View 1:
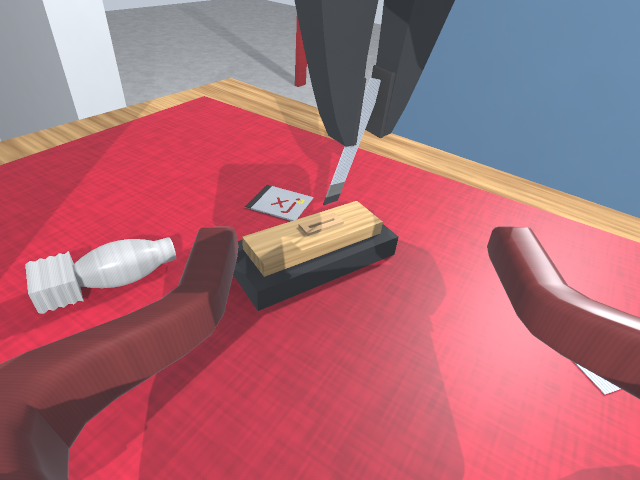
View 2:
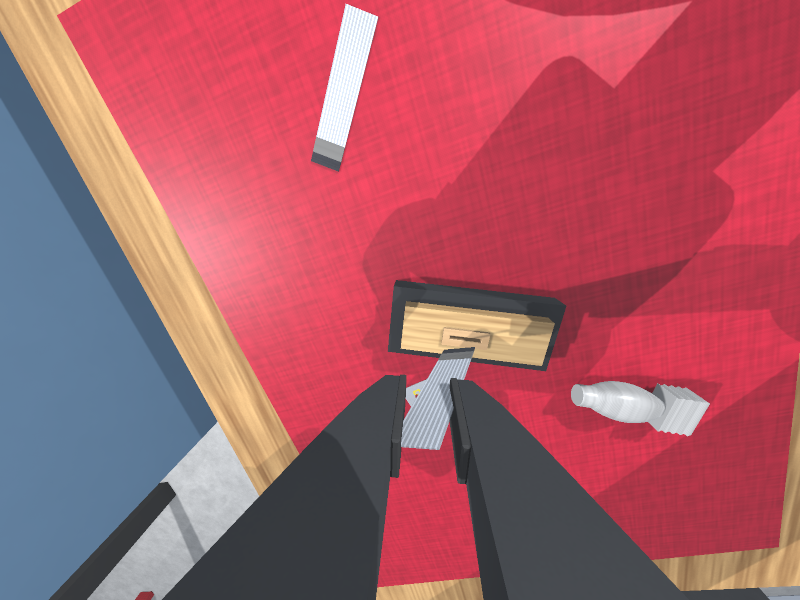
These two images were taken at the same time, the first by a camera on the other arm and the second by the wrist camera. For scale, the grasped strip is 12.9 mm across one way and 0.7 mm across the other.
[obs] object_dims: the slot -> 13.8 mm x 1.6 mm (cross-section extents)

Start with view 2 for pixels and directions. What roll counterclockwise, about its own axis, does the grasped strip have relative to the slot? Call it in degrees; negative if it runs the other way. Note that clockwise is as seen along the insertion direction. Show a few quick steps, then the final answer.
Across its tip, its midline runs from (444, 350) to (474, 347)
Matched to the slot, that would run from (443, 344) to (475, 353)
So it's rolled about 22° counterclockwise
Answer: +22

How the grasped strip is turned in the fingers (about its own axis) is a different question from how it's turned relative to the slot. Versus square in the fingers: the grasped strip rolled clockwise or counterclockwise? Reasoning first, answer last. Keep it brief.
Across its tip, its midline runs from (444, 350) to (474, 347)
Square in the fingers, that would run from (443, 346) to (475, 352)
So it's rolled about 18° counterclockwise
Answer: Counterclockwise

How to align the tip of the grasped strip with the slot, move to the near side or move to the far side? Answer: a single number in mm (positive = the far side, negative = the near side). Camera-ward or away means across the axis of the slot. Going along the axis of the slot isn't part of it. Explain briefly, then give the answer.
View 2: tip at (459, 349), slot at (465, 339)
View 1: tip at (330, 202), slot at (321, 222)
Let g be the gap along the axis, d the offset away from view 2's camera, and s the offset to the right in view 2
s ≈ -3.7 mm
In view 2 it looks 3.0 mm out along the axis: 0.46 g + 0.89 d + 0.03 s = 3.0
In view 1 it looks 9.5 mm out along the axis: 0.81 g + 0.29 d - 0.51 s = 9.5
Solving: g = 10.0 mm, d = -1.7 mm
Answer: +1.7

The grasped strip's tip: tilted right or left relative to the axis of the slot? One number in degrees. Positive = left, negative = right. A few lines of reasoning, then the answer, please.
Tip at (459, 349)
50 mm back along its center line: (421, 430)
If it were straight, that would be at (483, 445)
The difference has a component of 56.3 px left
At about 3.99 px/mm, that's 56.3 / 3.99 = 14.1 mm
Its tail end leans asin(14.1 / 50) = 16° that way, so its tip points right
Answer: -16

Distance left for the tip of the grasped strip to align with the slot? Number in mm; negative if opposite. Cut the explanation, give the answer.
-3.7

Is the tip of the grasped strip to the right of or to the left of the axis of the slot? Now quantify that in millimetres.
Left, 3.7 mm

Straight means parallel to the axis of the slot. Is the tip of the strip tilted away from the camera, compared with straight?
Yes
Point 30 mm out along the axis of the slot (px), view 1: (326, 165)
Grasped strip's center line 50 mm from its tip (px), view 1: (371, 94)
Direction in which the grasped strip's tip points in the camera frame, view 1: [-0.32, 0.84, 0.44]
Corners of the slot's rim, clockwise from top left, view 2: (450, 335), (481, 339), (481, 342), (449, 339)
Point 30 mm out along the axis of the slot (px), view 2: (478, 378)
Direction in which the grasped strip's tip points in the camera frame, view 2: [0.39, -0.28, 0.88]
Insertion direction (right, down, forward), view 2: [0.09, -0.33, 0.94]
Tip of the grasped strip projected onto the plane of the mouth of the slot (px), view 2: (456, 338)
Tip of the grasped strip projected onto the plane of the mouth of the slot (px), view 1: (328, 220)

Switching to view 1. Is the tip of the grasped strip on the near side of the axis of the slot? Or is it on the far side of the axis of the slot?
Far side

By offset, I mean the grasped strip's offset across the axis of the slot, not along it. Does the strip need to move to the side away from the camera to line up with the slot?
No
